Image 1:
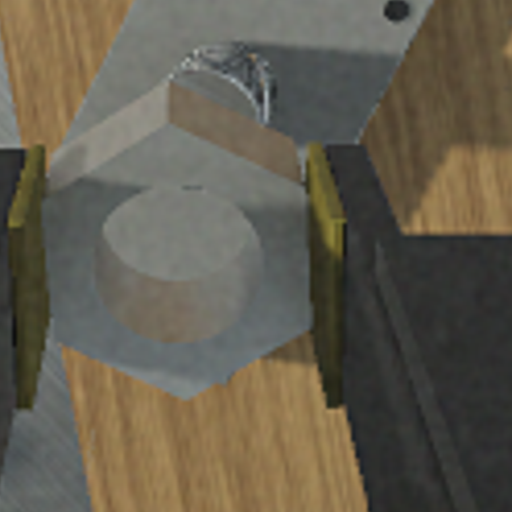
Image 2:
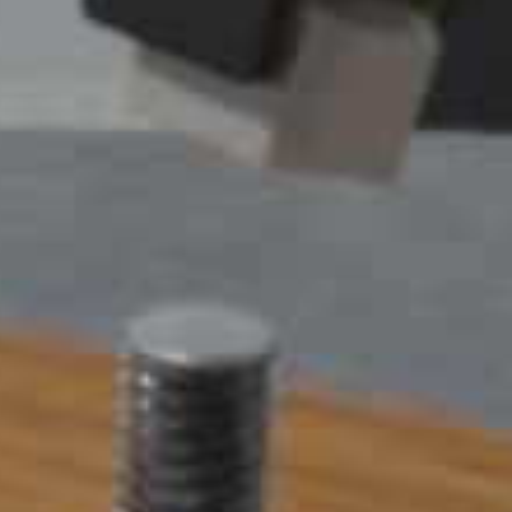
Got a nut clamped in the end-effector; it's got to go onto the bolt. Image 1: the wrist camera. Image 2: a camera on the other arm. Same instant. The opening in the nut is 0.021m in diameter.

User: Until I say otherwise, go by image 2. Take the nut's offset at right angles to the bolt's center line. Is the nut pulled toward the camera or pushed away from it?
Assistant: pulled
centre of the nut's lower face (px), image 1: (176, 210)
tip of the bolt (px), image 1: (201, 130)
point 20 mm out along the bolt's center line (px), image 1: (188, 153)
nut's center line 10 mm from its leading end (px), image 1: (177, 241)
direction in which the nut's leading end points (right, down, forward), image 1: [0.02, -0.25, 0.97]
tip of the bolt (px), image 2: (200, 330)
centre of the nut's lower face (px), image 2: (256, 126)
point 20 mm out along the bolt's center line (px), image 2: (209, 174)
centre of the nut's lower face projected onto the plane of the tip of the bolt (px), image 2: (241, 344)
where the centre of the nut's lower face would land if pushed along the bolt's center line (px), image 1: (196, 172)
